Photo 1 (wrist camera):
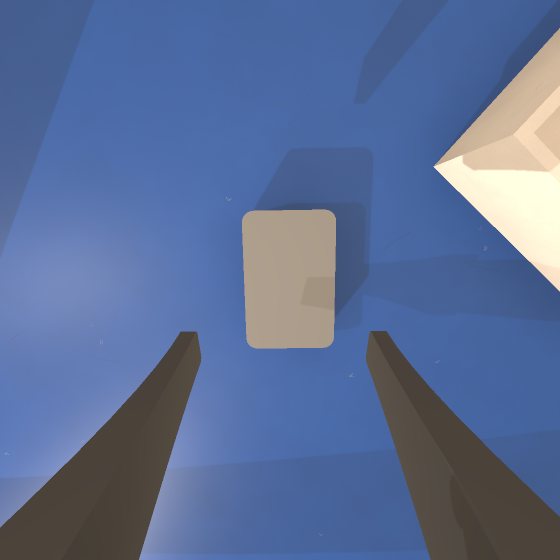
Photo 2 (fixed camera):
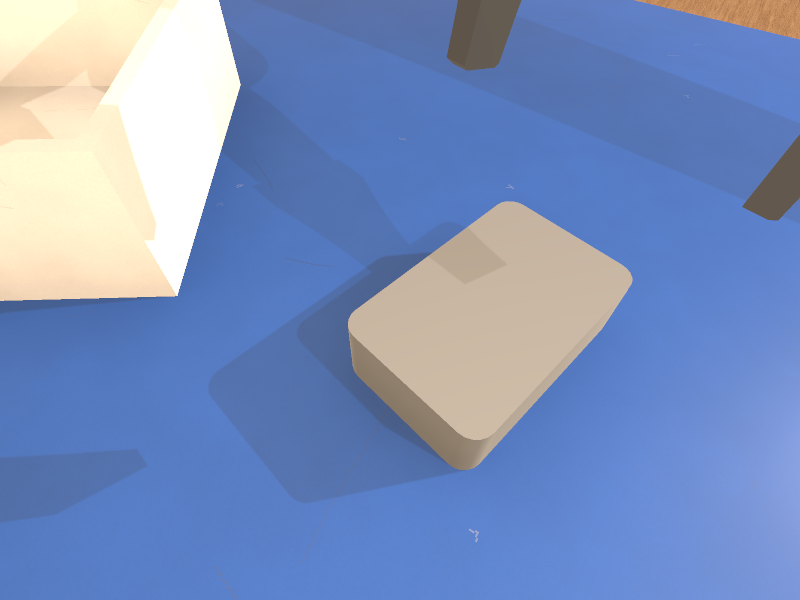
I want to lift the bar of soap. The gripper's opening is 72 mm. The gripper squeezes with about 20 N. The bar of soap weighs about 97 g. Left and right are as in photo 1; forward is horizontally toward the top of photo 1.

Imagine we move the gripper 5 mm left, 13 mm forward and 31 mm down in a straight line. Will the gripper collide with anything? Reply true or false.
false
